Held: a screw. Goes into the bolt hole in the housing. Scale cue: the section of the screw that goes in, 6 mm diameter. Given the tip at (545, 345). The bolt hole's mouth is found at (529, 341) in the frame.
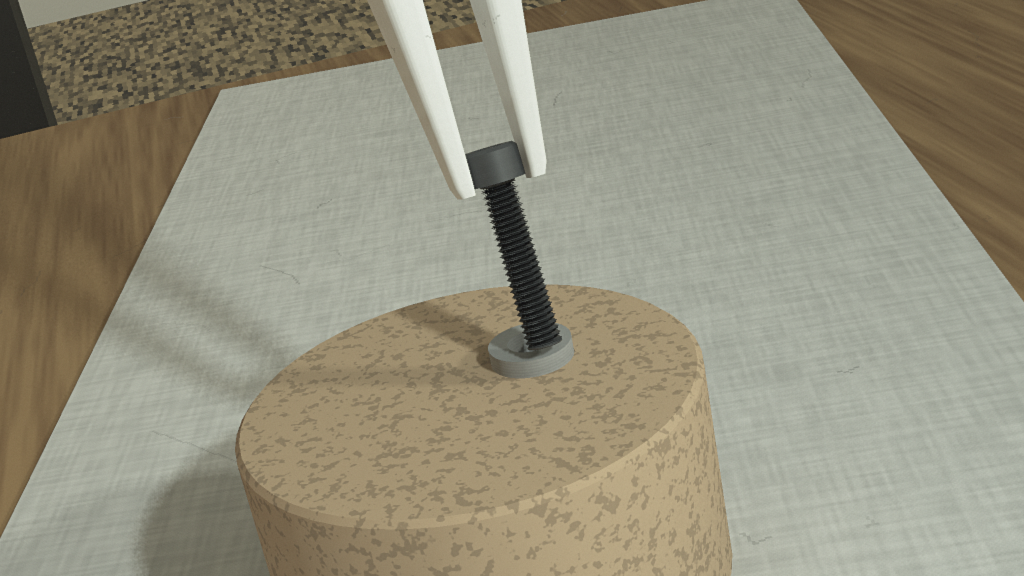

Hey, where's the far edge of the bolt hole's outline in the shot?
(527, 331)

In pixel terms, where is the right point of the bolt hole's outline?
(551, 337)

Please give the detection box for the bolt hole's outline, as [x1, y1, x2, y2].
[507, 330, 551, 352]

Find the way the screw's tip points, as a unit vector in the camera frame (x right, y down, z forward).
[0.28, 0.95, 0.13]

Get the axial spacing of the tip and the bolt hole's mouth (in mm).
2 mm

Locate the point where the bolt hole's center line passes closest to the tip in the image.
(527, 330)

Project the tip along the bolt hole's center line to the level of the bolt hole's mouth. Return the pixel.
(547, 356)

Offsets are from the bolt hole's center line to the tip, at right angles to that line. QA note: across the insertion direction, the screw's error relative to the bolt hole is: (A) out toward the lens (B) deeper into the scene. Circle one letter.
A

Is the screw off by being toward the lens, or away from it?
Toward the lens, 6 mm.

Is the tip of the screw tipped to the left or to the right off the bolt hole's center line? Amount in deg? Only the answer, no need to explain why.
right, 5°

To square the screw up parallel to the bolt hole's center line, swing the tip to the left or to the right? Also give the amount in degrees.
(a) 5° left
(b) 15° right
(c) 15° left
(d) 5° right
a

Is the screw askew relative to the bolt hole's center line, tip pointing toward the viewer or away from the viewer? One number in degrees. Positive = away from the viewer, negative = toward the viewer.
-17
